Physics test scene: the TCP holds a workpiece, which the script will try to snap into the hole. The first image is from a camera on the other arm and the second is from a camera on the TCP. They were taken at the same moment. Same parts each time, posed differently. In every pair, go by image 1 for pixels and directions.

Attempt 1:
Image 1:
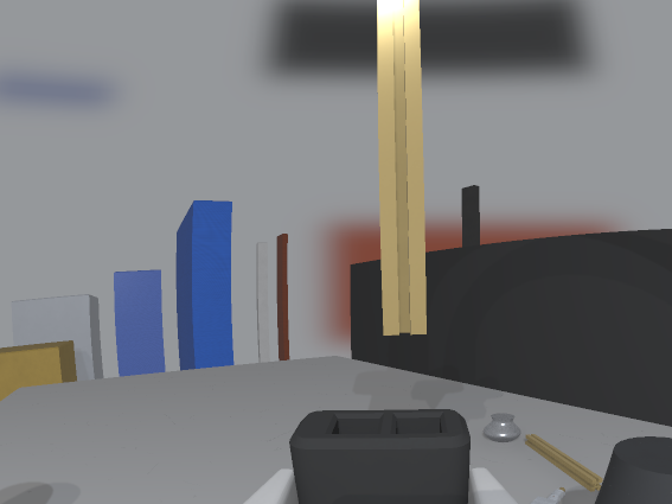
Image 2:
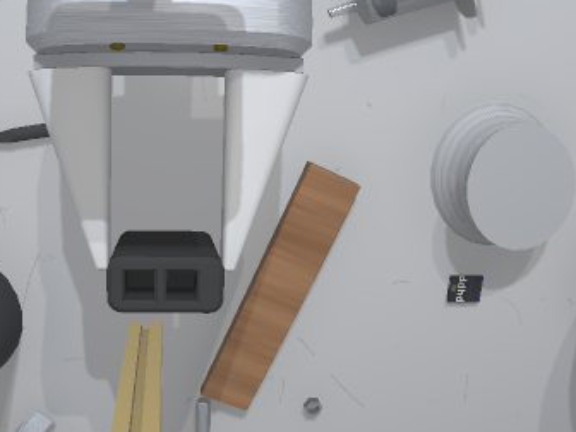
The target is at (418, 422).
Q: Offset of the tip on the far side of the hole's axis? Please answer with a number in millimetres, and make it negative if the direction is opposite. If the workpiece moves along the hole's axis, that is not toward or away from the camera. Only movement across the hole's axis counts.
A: 11.2

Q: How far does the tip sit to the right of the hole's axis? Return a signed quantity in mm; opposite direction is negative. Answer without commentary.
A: -2.9

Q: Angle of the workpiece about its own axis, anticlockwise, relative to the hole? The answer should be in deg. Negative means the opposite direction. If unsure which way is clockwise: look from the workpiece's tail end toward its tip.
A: 3

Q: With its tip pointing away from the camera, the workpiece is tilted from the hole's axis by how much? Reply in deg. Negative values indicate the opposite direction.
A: 0

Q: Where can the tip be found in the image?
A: (404, 330)

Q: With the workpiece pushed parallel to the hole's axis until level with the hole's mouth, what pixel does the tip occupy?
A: (406, 405)

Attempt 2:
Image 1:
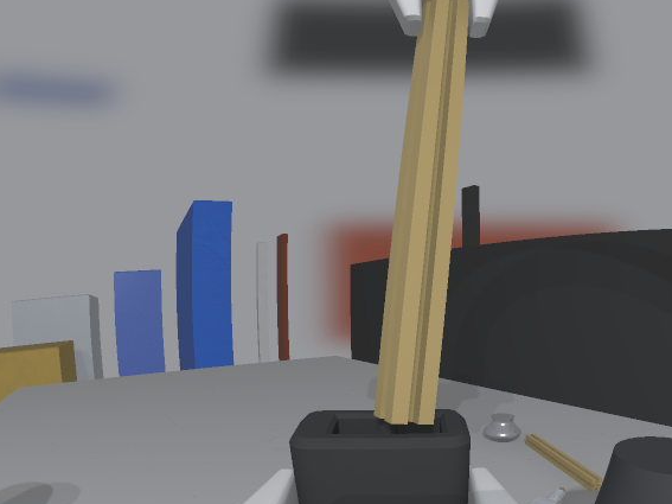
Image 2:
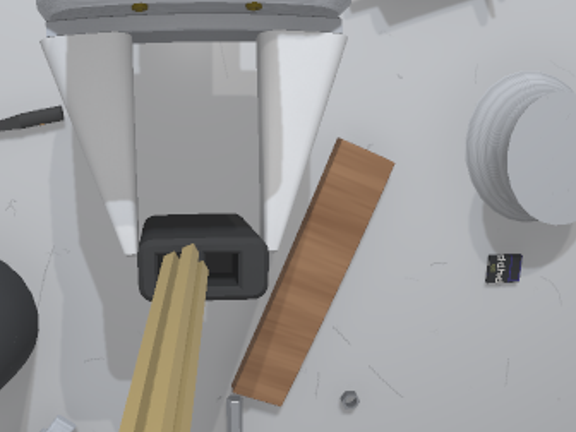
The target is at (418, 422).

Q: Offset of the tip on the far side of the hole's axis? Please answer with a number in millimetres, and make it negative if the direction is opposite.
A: -3.1

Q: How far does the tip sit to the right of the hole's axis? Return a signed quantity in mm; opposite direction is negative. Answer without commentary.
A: -3.5

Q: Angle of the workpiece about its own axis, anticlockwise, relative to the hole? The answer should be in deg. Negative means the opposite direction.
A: 26

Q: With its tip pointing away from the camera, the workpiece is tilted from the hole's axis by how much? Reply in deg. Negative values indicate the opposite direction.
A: -13

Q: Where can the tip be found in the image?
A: (402, 419)

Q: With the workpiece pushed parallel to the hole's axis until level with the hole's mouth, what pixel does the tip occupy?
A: (403, 428)
